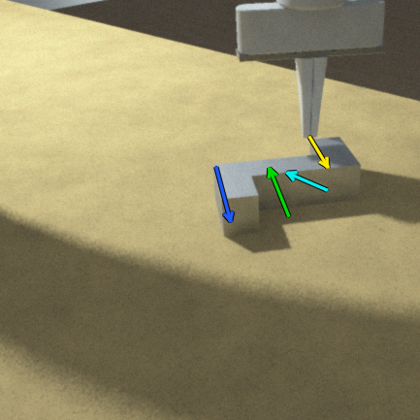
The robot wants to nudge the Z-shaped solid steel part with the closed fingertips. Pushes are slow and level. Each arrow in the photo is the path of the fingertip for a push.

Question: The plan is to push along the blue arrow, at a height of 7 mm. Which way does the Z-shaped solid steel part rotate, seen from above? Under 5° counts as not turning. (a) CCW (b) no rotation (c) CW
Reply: a
